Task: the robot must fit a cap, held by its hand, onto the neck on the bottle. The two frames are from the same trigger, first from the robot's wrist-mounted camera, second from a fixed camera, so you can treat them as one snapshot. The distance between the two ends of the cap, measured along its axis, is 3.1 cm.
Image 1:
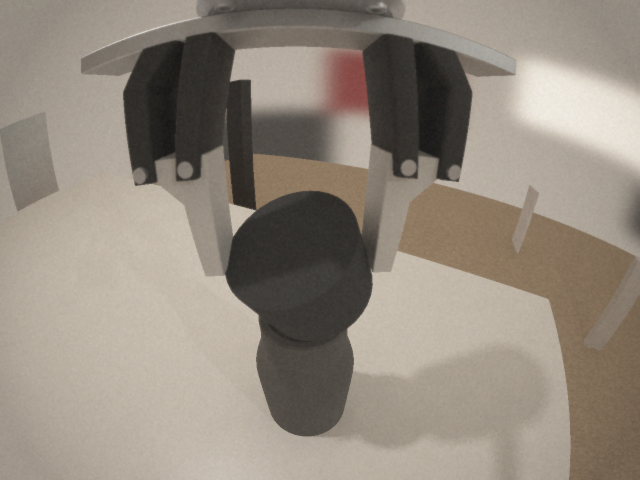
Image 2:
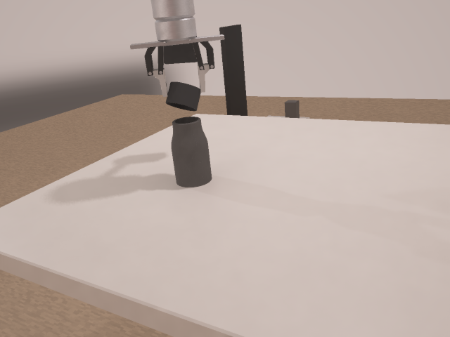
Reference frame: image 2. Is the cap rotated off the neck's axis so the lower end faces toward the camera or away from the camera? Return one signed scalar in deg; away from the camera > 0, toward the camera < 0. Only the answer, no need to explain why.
-20.8
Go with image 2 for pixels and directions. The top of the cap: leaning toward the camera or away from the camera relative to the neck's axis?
away
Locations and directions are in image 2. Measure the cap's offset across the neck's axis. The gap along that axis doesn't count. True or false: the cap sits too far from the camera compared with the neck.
True
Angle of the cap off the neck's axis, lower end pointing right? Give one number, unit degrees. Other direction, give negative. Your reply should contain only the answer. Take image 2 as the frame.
-20.7
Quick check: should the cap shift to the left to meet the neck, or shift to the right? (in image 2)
It should shift to the right.
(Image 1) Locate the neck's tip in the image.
(303, 313)
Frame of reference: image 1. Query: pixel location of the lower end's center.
(315, 286)
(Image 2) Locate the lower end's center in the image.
(181, 106)
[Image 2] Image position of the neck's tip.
(186, 120)
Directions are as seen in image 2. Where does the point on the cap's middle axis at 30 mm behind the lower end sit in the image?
(185, 87)
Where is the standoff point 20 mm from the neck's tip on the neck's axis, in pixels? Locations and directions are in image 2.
(184, 107)
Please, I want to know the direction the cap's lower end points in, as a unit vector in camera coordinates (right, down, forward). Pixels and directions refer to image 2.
[-0.23, 0.97, -0.03]
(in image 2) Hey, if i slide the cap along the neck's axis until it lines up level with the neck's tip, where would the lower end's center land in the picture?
(182, 119)
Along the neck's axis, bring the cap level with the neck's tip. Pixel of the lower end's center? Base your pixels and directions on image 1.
(315, 319)
